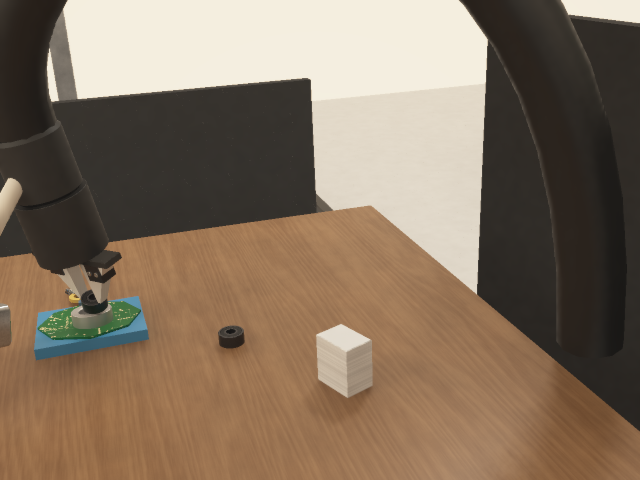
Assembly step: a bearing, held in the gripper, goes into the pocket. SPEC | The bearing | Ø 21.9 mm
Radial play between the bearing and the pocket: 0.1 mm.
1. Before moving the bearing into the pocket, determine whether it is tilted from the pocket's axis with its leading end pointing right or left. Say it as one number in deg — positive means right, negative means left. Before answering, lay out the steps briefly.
Leading end at (95, 305)
10 mm back along its center line: (93, 297)
If it were straight, that would be at (93, 294)
The difference has a component of 0.4 px left
At about 1.2 px/mm, that's 0.4 / 1.2 = 0.3 mm
Its back end leans asin(0.3 / 10) = 2° that way, so its leading end points right
Answer: +2

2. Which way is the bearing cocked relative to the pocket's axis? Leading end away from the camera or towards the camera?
Away

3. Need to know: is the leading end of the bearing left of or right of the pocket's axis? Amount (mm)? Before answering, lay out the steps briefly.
Leading end at (95, 305), pocket at (91, 309)
Gap along the axis ≈ 5.5 mm
Pushed straight in, it lands at (96, 311)
Its miss has a component of 4.7 px right
Scale that way ≈ 1.18 px/mm
Offset = 4.7 / 1.18 = 4.0 mm
Answer: Right, 4.0 mm
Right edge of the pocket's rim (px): (104, 307)
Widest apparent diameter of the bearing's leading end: 26 px
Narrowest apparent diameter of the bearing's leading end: 16 px
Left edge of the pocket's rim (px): (78, 311)
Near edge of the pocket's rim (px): (91, 313)
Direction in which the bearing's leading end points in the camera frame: [-0.02, 0.79, 0.61]
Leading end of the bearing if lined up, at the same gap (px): (90, 303)
